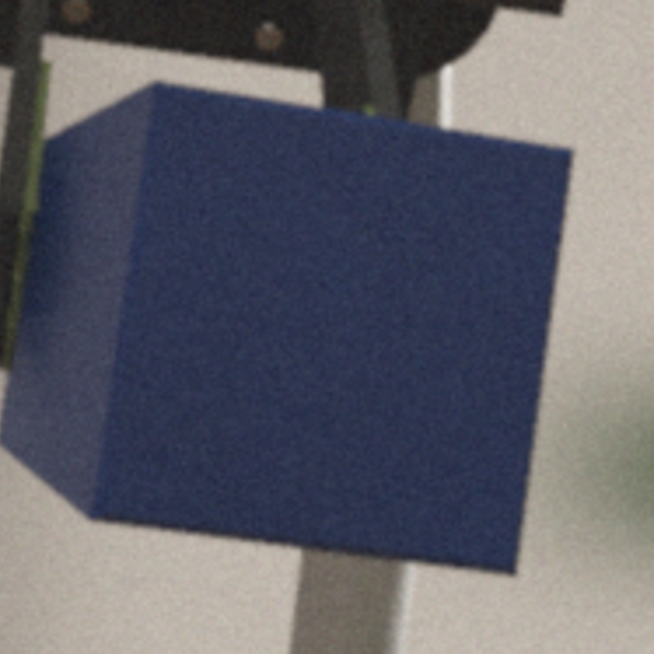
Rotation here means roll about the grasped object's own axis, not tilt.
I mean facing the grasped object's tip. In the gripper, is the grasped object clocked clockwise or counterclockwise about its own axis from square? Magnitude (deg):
clockwise, 0.8°
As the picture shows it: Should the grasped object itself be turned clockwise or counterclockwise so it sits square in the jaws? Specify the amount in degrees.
counterclockwise, 0.8°
